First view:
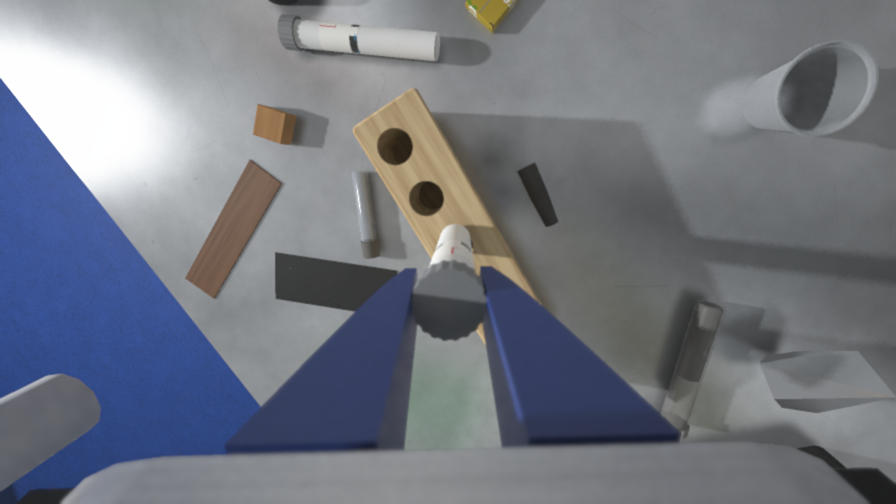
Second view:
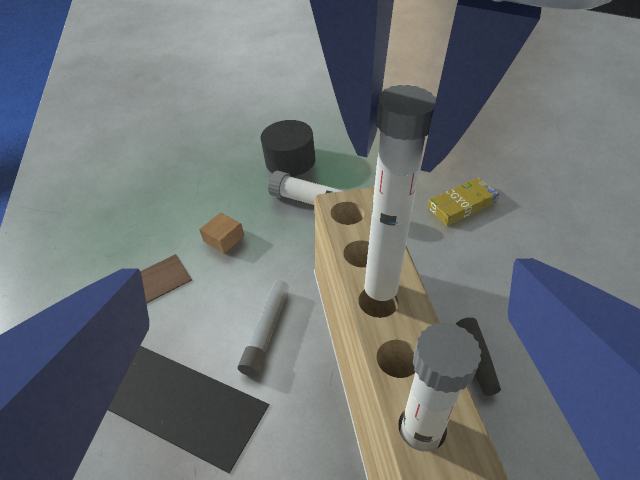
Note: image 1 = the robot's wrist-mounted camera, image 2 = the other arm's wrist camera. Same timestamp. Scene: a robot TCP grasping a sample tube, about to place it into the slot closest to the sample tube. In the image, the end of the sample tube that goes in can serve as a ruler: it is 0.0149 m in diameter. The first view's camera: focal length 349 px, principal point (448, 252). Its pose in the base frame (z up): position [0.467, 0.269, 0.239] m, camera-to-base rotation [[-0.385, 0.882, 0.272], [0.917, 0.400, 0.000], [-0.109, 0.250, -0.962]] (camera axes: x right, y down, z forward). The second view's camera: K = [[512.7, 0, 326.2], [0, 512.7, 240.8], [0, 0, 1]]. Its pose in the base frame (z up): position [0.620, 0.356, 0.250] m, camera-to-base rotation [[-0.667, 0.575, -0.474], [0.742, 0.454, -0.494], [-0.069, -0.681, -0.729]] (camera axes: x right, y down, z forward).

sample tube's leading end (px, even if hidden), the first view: (455, 238)
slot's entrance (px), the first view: (456, 248)
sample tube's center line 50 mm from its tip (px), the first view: (453, 261)
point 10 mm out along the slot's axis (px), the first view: (455, 252)
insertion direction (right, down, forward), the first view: [0.04, -0.21, 0.98]
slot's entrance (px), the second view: (378, 301)
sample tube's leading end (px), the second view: (381, 288)
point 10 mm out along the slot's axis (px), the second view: (380, 287)
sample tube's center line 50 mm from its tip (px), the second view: (392, 205)
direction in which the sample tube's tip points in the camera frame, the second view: [-0.01, 0.70, 0.72]
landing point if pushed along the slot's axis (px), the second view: (380, 292)
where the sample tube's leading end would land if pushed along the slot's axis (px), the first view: (455, 237)
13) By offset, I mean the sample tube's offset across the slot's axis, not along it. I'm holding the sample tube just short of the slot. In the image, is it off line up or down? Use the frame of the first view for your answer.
up
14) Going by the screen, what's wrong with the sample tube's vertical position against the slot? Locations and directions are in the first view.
It's high
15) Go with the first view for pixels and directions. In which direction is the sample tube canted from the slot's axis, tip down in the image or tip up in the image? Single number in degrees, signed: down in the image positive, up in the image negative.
0
